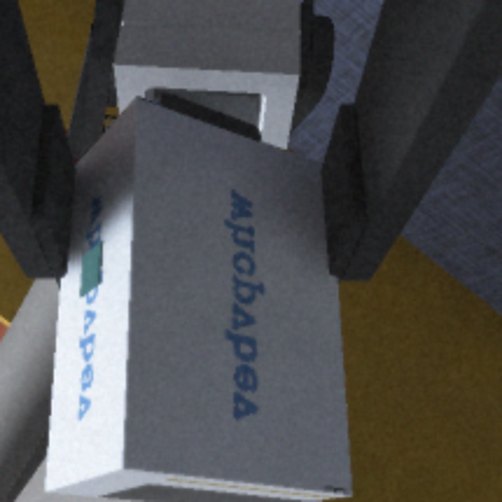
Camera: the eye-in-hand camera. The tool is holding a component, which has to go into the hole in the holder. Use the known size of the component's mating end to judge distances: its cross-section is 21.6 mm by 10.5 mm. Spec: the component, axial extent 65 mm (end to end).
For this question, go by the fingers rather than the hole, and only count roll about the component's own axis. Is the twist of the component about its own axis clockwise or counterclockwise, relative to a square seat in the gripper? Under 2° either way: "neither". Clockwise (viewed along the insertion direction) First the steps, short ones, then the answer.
Across its tip, its midline runs from [149, 105] to [243, 139]
Square in the fingers, that would run from [142, 122] to [253, 123]
So it's rolled about 32° clockwise
=> clockwise
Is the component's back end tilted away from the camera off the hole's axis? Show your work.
Tip at [198, 122]
50 mm back along its center line: [197, 390]
If it were straight, that would be at [173, 379]
The difference has a component of 10.5 px away from the camera
At about 2.35 px/mm, that's 10.5 / 2.35 = 4.5 mm
Its back end leans asin(4.5 / 50) = 5° that way, so its tip points toward the camera
=> yes
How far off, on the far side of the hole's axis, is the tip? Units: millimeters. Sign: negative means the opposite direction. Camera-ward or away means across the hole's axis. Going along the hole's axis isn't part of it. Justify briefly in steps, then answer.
Tip at [198, 122], hole at [204, 111]
Gap along the axis ≈ 8.7 mm
Pushed straight in, it lands at [201, 87]
Its miss has a component of 23.7 px toward the camera
Scale that way ≈ 3.48 px/mm
Offset = 23.7 / 3.48 = 6.8 mm
=> -6.8
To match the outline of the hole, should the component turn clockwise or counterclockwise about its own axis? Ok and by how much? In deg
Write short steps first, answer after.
Across its tip, its midline runs from [149, 105] to [243, 139]
Matched to the hole, that would run from [142, 122] to [253, 123]
So it's rolled about 32° clockwise
=> counterclockwise, 32°
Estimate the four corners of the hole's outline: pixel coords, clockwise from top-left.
[147, 89], [263, 95], [258, 133], [150, 126]
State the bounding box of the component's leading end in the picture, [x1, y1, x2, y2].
[136, 90, 259, 151]
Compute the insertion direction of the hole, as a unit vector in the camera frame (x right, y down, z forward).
[0.09, -0.85, 0.52]
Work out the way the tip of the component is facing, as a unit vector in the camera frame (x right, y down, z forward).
[0.02, -0.89, 0.45]
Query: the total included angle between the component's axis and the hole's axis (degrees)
7°
